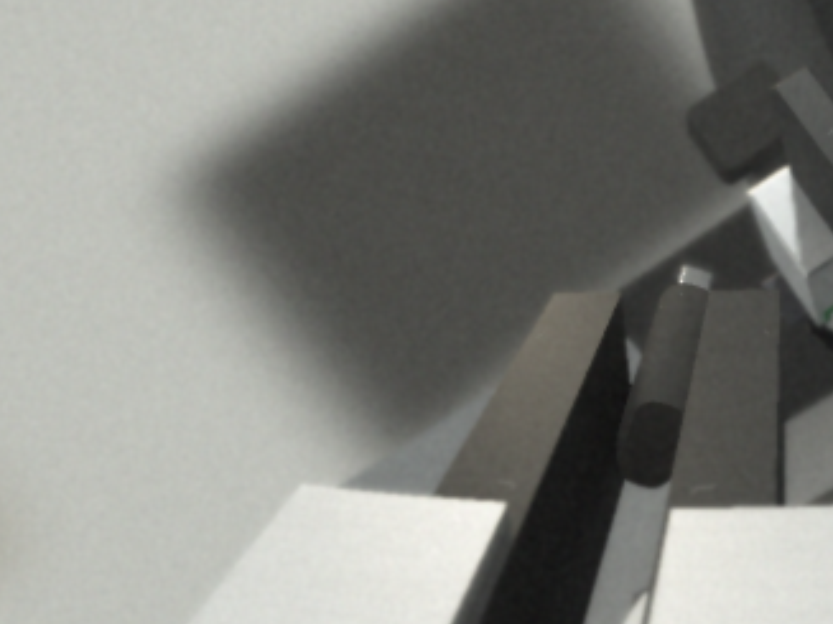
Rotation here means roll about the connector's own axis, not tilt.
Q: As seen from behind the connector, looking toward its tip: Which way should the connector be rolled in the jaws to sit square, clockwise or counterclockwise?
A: counterclockwise
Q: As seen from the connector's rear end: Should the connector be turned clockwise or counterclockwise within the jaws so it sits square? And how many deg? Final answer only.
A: 19° counterclockwise
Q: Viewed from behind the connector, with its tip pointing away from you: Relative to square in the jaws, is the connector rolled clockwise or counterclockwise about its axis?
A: clockwise
